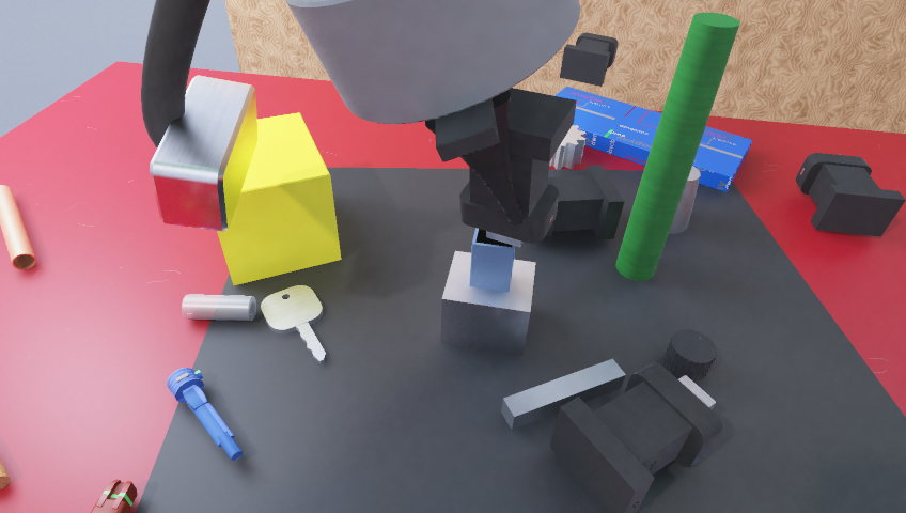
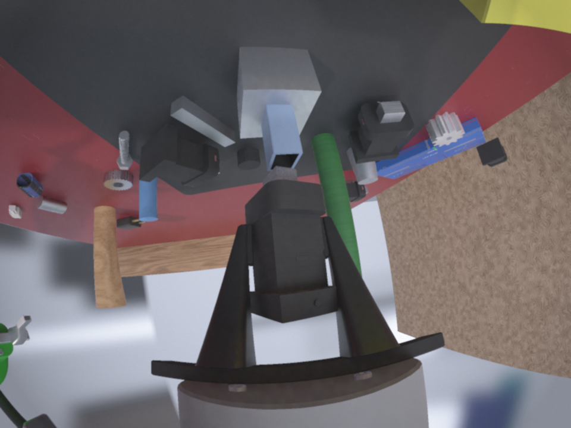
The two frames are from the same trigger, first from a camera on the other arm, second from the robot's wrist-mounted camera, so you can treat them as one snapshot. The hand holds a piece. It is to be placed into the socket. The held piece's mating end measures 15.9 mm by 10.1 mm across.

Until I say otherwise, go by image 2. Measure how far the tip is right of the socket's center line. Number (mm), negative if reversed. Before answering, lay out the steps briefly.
Tip at (278, 174), socket at (284, 162)
Gap along the axis ≈ 3.8 mm
Pushed straight in, it lands at (277, 167)
Its miss has a component of 7.4 px left
Scale that way ≈ 2.15 px/mm
Offset = 7.4 / 2.15 = 3.4 mm
So: -3.4
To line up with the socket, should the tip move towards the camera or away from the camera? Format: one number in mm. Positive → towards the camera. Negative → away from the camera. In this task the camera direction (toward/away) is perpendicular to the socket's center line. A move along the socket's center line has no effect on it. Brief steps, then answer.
Image 2: tip at (278, 174), socket at (284, 162)
Image 1: tip at (507, 235), socket at (495, 237)
Let g be the gap along the axis, d the offset away from image 2's camera, and s the offset to the right in image 2
s ≈ -3.4 mm
In image 2 it looks 5.3 mm out along the axis: 0.92 g + 0.4 d + 0.01 s = 5.3
In image 1 it looks 5.3 mm across the axis (right is positive): 0.98 d - 0.19 s = 5.3
Solving: g = 3.7 mm, d = 4.7 mm
So: 4.7
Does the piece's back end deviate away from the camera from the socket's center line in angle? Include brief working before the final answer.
If it were straight, the piece would be seen about 69° from end-on
It's seen about 65° from end-on
Its back end leans 69 - 65 = 4° towards the camera, so its tip points away from the camera
So: no
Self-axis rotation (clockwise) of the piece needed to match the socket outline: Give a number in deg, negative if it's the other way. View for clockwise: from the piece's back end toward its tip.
-16
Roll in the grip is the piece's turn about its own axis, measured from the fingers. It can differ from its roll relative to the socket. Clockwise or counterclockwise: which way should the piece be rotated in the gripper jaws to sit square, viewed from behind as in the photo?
Counterclockwise
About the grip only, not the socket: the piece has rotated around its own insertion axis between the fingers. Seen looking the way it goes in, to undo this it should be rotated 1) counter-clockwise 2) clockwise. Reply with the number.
1
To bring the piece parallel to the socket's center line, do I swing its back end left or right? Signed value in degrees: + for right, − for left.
3
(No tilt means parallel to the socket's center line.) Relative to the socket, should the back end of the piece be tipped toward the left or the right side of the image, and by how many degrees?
Toward the right side, 3 degrees
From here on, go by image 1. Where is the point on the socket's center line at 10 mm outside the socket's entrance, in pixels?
(497, 219)
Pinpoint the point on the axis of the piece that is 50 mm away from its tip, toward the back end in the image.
(511, 137)
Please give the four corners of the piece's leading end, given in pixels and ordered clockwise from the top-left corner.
(495, 224), (527, 233), (519, 247), (487, 237)
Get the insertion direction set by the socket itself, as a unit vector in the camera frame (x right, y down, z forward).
[-0.03, 0.76, 0.65]
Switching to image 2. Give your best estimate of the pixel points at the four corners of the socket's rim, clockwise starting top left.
(275, 154), (299, 153), (291, 168), (270, 169)
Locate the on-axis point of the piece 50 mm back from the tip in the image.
(288, 283)
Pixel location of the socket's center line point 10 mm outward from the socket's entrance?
(287, 182)
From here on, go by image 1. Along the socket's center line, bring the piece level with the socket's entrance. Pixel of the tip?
(506, 242)
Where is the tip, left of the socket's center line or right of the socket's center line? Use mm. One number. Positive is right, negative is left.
5.3
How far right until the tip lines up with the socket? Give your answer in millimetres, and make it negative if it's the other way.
-5.3
